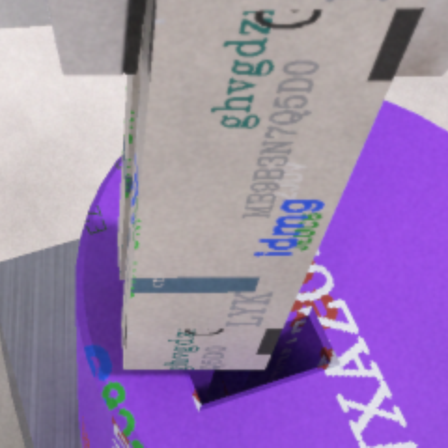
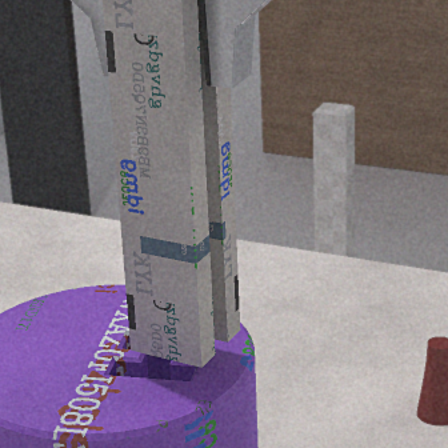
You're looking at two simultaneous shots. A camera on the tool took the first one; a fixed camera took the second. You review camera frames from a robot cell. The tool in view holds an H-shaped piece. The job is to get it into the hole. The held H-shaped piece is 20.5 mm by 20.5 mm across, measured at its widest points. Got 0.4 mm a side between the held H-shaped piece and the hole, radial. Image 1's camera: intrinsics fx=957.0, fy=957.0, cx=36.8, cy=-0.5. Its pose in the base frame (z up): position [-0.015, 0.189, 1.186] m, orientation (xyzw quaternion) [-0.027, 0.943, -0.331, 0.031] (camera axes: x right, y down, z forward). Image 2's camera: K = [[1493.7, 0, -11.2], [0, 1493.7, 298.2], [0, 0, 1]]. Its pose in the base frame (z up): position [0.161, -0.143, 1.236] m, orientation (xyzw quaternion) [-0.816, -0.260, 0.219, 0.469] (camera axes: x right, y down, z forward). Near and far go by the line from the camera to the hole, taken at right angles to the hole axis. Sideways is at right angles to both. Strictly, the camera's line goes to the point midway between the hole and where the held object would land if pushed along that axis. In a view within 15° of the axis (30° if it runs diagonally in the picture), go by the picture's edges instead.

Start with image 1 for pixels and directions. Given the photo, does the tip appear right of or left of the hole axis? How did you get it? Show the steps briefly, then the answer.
Tip at (187, 300), hole at (239, 315)
Gap along the axis ≈ 6.5 mm
Pushed straight in, it lands at (184, 316)
Its miss has a component of 52.4 px left
Scale that way ≈ 6.56 px/mm
Offset = 52.4 / 6.56 = 8.0 mm
Final answer: left
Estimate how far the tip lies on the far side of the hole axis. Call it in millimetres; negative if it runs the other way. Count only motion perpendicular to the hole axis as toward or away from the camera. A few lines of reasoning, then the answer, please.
Image 1: tip at (187, 300), hole at (239, 315)
Image 2: tip at (185, 340), hole at (157, 355)
Let g be the gap along the axis, d the offset away from image 1's camera, and s the offset to the right in image 1
s ≈ -8.0 mm
In image 1 it looks -0.9 mm out along the axis: 0.38 g + 0.92 d + 0.06 s = -0.9
In image 2 it looks 3.4 mm out along the axis: 0.86 g - 0.31 d + 0.4 s = 3.4
Solving: g = 6.5 mm, d = -3.2 mm
Final answer: -3.2
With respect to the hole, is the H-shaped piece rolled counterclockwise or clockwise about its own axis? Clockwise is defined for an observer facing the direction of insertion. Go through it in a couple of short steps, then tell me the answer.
Across its tip, its midline runs from (120, 301) to (255, 300)
Matched to the hole, that would run from (124, 320) to (250, 281)
So it's rolled about 17° clockwise
Final answer: clockwise
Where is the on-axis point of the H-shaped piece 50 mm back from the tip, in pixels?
(224, 130)
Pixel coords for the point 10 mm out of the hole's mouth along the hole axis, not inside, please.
(247, 290)
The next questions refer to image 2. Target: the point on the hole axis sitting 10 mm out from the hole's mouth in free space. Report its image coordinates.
(155, 321)
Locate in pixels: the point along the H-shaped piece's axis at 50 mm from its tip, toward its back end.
(174, 160)
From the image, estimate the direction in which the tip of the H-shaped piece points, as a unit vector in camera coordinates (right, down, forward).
[0.11, 0.88, 0.47]
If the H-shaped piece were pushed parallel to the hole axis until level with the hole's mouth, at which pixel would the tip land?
(187, 361)
